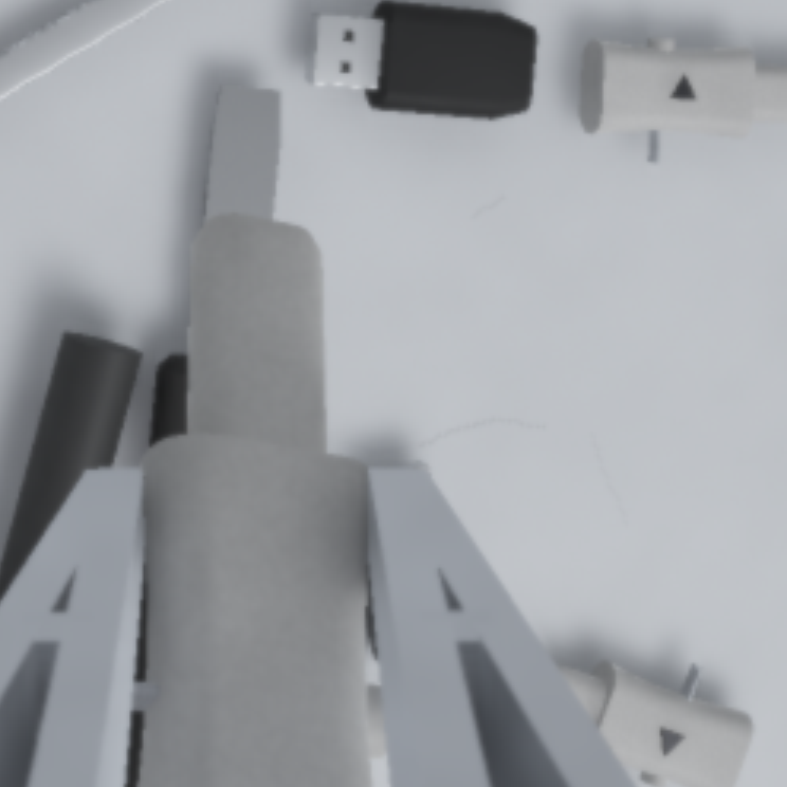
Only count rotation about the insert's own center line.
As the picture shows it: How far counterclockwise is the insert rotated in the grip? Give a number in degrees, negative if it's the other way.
-20.7
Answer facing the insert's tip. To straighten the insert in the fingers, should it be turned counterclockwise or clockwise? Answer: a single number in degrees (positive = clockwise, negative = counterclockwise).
20.7
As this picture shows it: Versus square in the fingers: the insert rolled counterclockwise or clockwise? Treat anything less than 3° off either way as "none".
clockwise
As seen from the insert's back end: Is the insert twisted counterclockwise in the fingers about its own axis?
no
